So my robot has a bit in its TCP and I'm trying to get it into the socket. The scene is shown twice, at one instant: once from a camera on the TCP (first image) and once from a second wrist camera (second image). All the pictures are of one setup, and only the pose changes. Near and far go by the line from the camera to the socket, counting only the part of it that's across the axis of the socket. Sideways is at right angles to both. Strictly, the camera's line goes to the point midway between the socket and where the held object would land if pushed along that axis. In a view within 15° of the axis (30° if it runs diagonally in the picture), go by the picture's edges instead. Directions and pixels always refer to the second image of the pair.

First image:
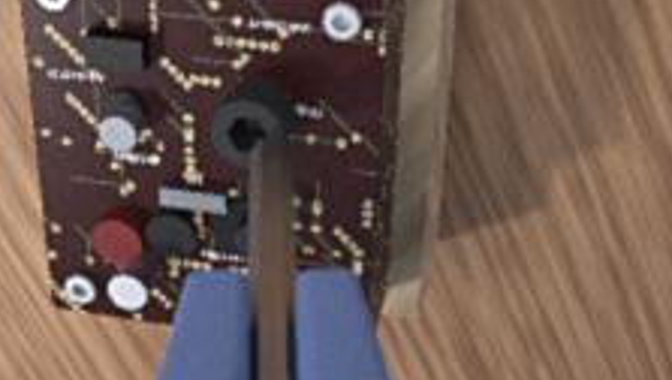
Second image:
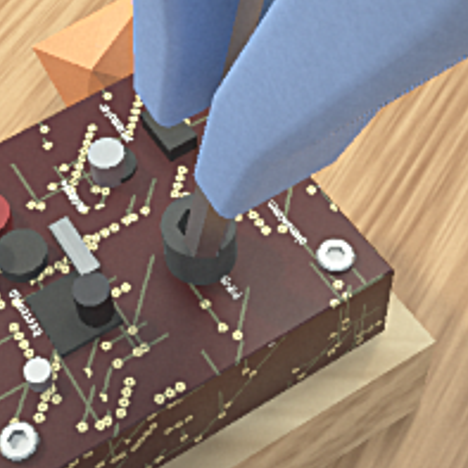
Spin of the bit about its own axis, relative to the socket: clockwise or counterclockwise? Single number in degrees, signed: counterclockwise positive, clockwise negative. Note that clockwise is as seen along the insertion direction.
0.0
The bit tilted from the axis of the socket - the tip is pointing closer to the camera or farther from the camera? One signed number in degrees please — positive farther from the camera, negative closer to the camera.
12.0
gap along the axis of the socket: 1.5 mm

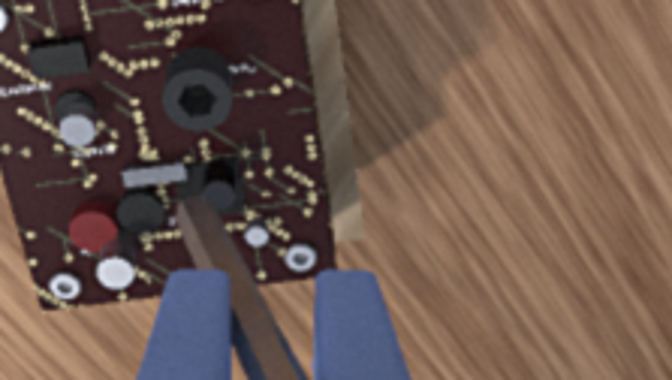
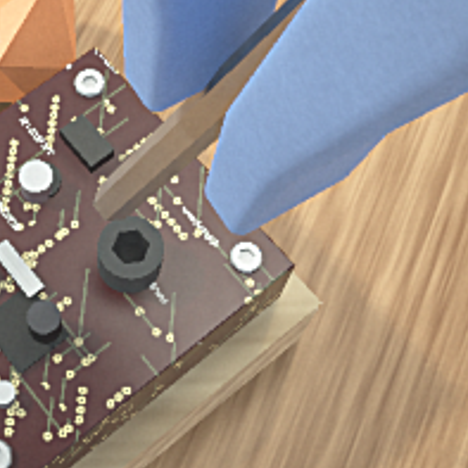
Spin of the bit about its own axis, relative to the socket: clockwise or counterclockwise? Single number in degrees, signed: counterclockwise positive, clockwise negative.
2.6
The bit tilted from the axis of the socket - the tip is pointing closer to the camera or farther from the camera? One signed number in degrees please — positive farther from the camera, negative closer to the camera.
2.3
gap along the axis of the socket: 23.6 mm

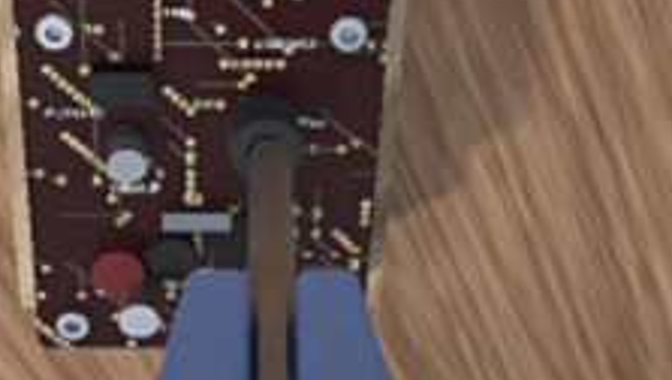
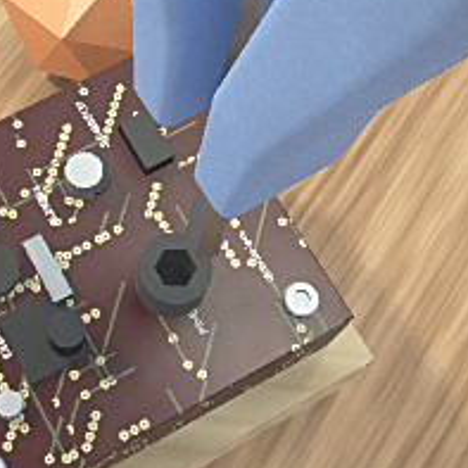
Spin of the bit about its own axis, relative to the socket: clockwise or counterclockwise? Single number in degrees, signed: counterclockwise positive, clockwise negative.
1.5
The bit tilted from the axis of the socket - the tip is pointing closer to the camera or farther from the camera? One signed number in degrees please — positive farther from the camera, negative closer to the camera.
-2.0
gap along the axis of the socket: 6.2 mm

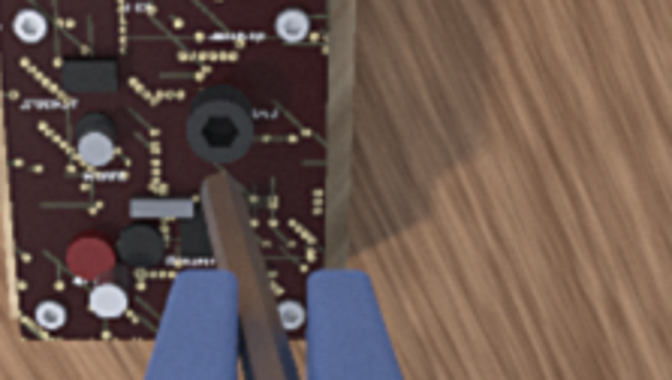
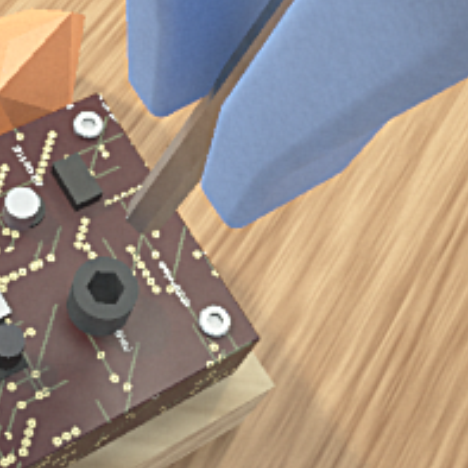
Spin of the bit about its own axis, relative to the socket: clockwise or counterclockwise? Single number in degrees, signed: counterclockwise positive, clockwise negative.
17.3
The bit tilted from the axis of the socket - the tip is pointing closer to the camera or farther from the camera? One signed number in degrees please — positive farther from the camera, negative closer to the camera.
5.2
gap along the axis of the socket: 24.7 mm

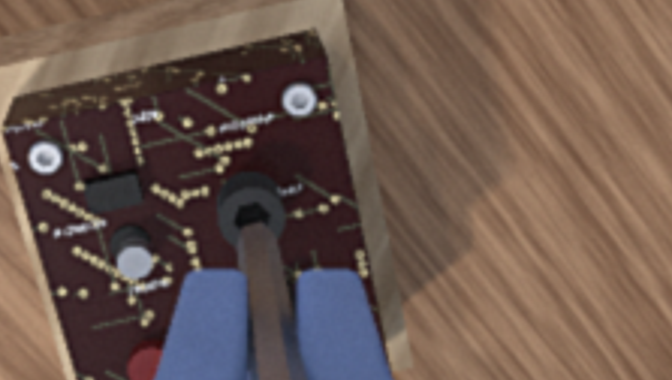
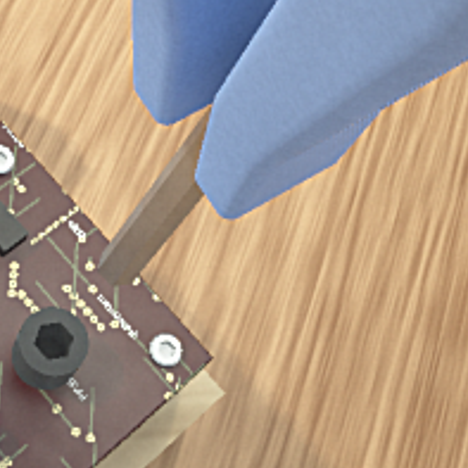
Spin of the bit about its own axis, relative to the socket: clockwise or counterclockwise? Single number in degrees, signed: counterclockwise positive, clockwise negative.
2.0
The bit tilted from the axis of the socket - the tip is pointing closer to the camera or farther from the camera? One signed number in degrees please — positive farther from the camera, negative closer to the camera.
-8.5
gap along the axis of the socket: 20.7 mm
